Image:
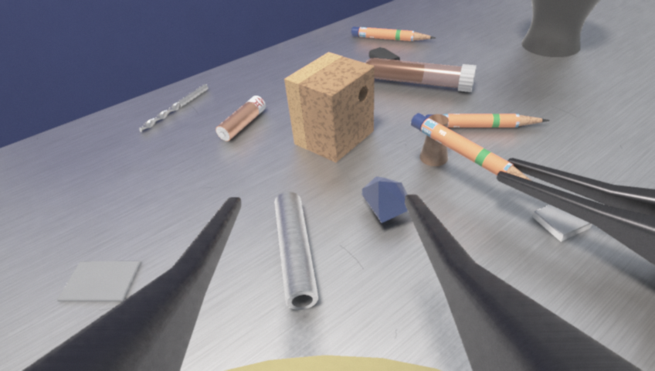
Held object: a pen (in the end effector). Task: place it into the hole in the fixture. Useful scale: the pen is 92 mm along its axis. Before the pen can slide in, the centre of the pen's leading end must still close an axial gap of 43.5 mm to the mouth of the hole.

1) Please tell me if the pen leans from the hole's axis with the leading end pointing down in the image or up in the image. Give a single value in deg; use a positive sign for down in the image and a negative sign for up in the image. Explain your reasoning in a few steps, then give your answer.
Leading end at [414, 119]
50 mm back along its center line: [479, 155]
If it were straight, that would be at [486, 144]
The difference has a component of 13.1 px down in the image
At about 1.69 px/mm, that's 13.1 / 1.69 = 7.8 mm
Its rear end leans asin(7.8 / 50) = 9° that way, so its leading end points up in the image
Answer: -9
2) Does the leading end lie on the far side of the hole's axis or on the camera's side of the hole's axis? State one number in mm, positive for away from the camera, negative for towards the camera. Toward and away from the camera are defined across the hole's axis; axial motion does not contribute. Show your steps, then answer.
Leading end at [414, 119], hole at [363, 93]
Gap along the axis ≈ 43.5 mm
Pushed straight in, it lands at [361, 100]
Its miss has a component of 0.3 px away from the camera
Scale that way ≈ 0.72 px/mm
Offset = 0.3 / 0.72 = 0.4 mm
Answer: 0.4
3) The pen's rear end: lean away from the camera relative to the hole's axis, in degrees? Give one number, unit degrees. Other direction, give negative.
-3
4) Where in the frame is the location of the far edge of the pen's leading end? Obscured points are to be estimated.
[417, 120]
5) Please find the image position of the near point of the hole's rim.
[359, 92]
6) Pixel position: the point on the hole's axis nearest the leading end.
[417, 112]
